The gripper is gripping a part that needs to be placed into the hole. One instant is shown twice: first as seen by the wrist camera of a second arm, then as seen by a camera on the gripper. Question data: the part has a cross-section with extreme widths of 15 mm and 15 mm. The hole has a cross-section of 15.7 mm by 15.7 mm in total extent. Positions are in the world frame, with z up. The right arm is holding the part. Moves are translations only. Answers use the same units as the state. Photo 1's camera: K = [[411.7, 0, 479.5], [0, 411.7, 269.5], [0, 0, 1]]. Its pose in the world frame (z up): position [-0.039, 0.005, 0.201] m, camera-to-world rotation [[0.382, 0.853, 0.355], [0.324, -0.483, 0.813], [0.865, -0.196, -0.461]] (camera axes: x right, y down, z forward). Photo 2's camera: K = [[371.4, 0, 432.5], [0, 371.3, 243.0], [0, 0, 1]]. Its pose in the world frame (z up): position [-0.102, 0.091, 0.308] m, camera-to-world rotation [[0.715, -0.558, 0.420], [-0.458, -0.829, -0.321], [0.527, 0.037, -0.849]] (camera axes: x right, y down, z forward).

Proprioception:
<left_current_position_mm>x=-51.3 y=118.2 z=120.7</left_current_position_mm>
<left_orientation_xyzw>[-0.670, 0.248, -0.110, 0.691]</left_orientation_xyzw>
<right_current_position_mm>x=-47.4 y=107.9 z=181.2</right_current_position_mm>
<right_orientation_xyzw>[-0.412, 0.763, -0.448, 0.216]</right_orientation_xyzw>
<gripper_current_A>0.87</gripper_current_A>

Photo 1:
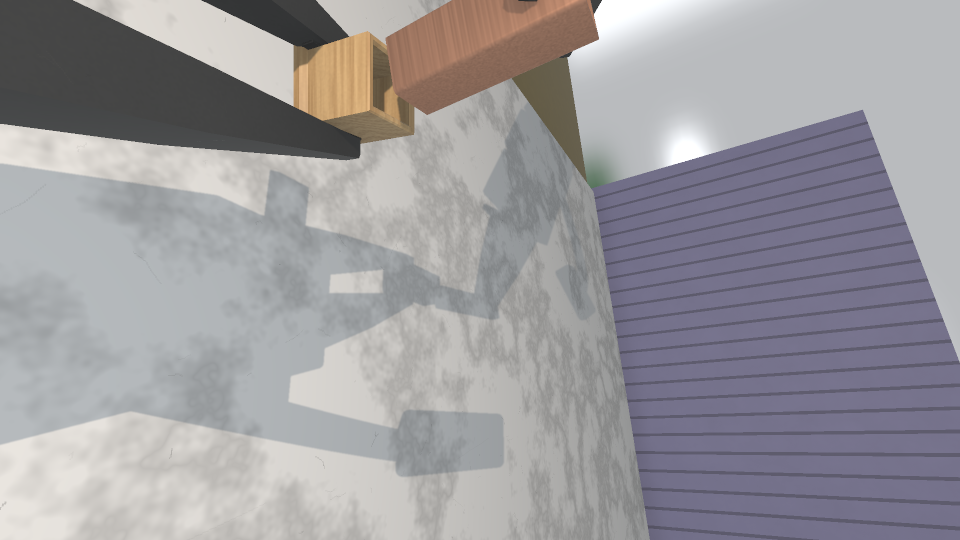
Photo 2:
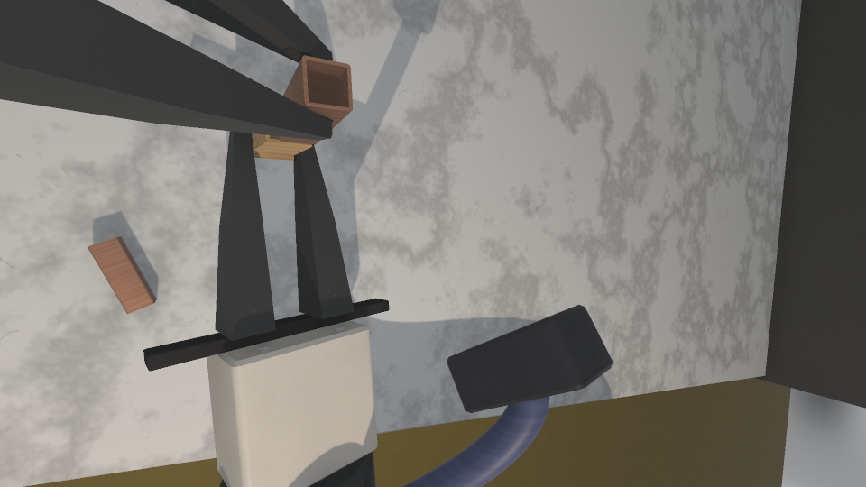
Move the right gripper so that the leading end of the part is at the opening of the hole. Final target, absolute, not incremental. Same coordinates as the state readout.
x=-47.6 y=111.8 z=174.1
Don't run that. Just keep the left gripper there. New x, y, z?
x=-51.3 y=118.2 z=120.7
